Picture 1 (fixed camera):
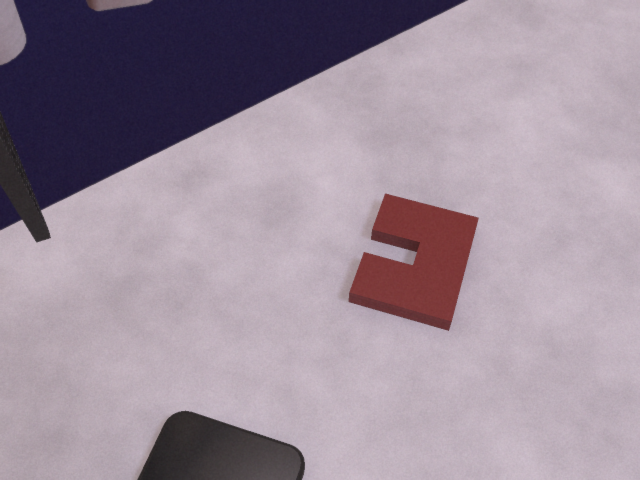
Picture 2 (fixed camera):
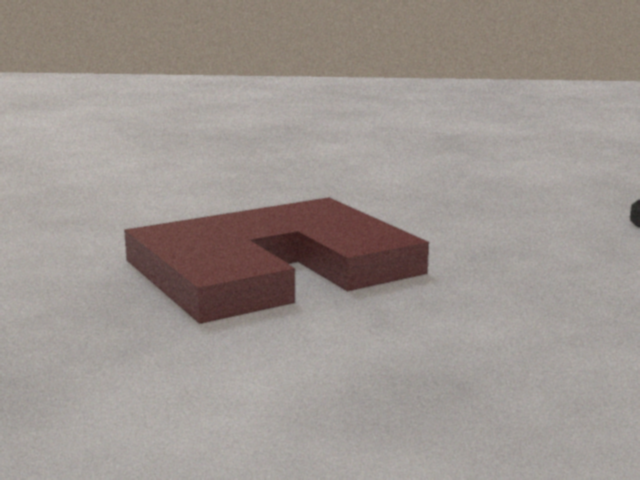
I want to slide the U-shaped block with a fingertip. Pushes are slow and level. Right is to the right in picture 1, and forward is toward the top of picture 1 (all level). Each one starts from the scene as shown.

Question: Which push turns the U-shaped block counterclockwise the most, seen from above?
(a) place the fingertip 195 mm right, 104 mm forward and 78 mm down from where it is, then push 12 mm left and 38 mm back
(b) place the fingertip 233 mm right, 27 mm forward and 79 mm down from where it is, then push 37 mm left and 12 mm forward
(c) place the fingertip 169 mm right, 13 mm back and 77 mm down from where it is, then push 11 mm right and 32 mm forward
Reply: (a)

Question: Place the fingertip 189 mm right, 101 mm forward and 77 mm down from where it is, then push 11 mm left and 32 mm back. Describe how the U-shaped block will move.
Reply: It slides, and turns counterclockwise by about 10° (seen from above).

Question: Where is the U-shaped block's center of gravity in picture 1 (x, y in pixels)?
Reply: (418, 259)

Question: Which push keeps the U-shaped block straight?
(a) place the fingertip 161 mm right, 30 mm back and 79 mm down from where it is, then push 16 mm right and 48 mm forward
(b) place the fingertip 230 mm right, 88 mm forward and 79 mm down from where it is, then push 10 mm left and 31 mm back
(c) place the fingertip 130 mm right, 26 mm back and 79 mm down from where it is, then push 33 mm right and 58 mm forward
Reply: (a)

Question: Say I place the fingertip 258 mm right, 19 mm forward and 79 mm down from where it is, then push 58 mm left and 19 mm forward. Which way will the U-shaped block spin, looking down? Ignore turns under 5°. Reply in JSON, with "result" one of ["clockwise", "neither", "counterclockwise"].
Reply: {"result": "neither"}

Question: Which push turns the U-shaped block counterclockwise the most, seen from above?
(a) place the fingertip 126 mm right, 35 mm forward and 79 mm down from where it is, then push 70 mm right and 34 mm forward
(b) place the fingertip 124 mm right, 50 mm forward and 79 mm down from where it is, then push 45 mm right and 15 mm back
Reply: (b)

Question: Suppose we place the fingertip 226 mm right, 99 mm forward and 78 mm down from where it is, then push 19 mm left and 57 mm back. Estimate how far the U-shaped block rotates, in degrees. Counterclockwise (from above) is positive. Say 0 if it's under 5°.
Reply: -24

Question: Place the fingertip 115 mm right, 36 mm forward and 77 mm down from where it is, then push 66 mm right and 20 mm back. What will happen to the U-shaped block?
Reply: It slides, and turns counterclockwise by about 35° (seen from above).

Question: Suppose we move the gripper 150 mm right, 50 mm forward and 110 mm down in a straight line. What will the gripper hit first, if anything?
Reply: The table

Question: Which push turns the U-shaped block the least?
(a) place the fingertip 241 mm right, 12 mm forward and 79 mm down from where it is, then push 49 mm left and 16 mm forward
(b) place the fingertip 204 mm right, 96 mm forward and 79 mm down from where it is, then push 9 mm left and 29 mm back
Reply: (b)

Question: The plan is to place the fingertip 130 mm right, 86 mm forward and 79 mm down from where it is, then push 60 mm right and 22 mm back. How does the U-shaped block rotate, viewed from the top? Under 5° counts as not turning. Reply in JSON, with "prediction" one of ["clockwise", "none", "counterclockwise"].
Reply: {"prediction": "clockwise"}

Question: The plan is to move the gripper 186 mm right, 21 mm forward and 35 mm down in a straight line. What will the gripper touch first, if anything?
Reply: Nothing

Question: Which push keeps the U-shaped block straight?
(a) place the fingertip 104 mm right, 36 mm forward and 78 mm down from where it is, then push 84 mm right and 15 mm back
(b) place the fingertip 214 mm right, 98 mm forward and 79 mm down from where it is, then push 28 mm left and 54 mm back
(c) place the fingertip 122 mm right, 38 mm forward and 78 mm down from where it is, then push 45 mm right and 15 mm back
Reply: (b)
